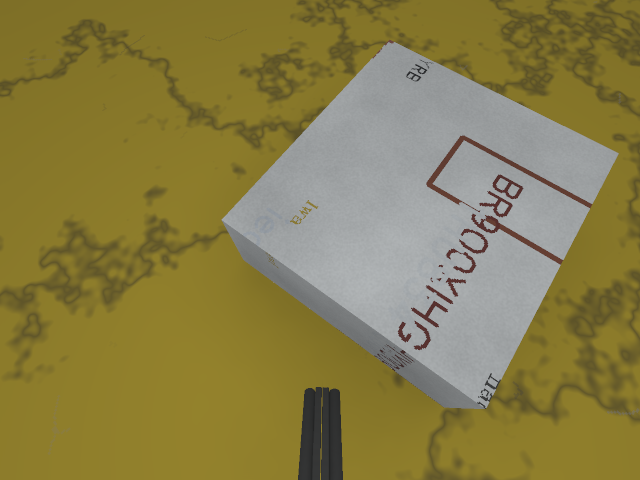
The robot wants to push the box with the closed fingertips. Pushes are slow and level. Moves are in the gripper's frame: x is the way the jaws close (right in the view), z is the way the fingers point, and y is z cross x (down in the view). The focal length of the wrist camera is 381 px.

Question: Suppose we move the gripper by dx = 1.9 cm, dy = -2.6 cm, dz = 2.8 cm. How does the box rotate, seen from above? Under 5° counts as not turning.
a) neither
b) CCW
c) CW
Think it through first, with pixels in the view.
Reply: The push goes from (321, 403) to (381, 283).
In the view, it goes mostly up.
The center of mass is at (414, 211).
The push's line passes through the center of mass.
Pushing up, through the center of mass, slides it with almost no turn.
Answer: a
